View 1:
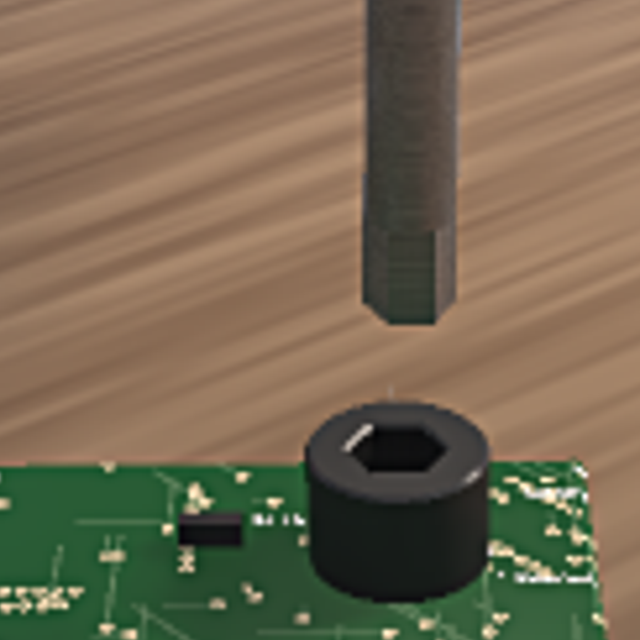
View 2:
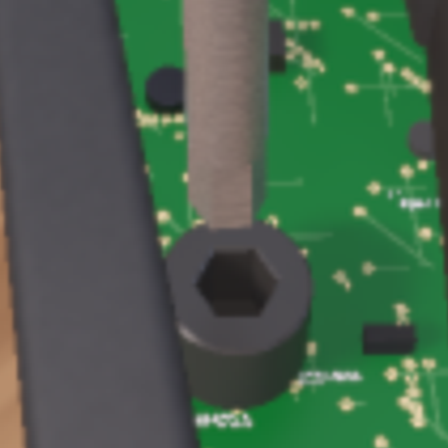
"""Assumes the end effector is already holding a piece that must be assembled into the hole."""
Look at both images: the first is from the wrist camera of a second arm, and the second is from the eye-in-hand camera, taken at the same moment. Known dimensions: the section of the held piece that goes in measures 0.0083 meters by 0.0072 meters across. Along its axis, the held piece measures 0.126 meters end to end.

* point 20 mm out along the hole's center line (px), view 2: [241, 166]
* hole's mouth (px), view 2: [236, 280]

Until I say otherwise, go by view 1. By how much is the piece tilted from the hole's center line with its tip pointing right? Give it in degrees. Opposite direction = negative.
-2
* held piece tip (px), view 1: [408, 307]

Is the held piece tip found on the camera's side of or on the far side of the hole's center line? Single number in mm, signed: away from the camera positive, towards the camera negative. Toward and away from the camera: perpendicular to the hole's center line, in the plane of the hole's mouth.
0
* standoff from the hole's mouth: 14 mm
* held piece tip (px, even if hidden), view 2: [228, 202]
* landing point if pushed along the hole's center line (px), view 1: [411, 445]

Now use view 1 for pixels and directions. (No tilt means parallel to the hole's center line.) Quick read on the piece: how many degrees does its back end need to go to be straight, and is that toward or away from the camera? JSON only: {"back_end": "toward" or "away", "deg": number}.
{"back_end": "away", "deg": 3}

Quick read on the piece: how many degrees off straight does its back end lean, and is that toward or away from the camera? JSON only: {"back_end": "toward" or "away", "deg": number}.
{"back_end": "toward", "deg": 3}
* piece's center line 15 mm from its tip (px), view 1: [410, 160]
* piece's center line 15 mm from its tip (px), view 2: [227, 103]
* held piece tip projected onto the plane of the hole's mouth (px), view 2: [225, 282]
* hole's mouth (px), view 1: [397, 447]
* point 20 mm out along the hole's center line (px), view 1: [393, 251]
